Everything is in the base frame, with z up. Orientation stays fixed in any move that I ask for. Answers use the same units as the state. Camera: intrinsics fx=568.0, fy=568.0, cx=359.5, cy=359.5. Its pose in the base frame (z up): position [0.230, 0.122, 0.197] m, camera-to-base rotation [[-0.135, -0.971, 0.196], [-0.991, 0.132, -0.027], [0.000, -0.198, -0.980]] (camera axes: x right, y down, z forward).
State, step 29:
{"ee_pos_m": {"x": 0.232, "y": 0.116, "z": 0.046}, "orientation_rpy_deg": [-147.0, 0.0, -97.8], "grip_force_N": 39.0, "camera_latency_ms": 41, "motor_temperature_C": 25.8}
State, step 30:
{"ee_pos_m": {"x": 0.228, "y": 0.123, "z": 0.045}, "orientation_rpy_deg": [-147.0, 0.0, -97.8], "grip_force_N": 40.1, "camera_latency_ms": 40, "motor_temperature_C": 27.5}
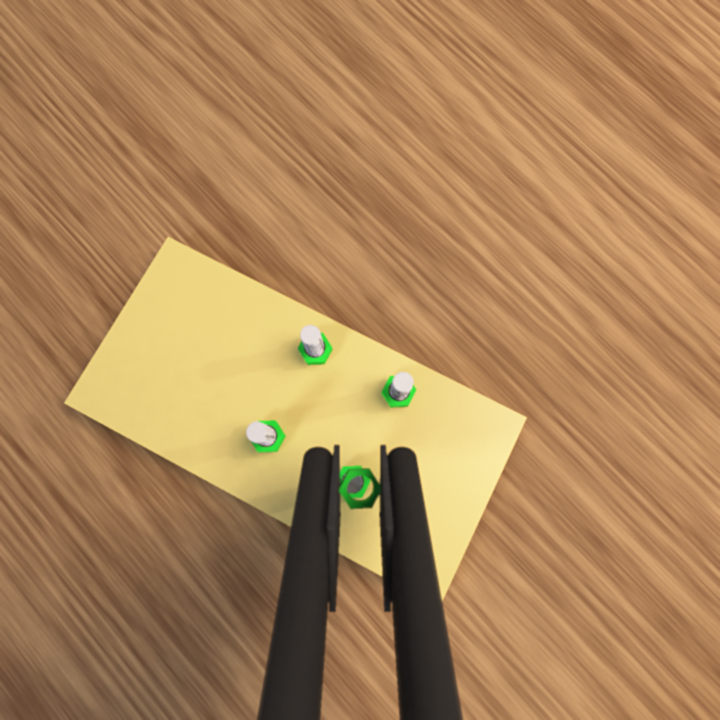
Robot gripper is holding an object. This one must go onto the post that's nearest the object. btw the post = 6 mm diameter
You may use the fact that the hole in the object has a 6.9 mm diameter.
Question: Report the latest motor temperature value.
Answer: 27.5 C

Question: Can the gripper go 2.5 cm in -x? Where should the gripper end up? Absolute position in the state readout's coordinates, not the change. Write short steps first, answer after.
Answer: Now at {"x": 0.228, "y": 0.123, "z": 0.045}
Move by {"x": -0.025, "y": 0.000, "z": 0.000}
x: 0.228 - 0.025 = 0.203
y: 0.123 + 0.000 = 0.123
z: 0.045 + 0.000 = 0.045
Answer: {"x": 0.203, "y": 0.123, "z": 0.045}

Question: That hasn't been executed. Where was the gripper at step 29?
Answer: {"x": 0.232, "y": 0.116, "z": 0.046}
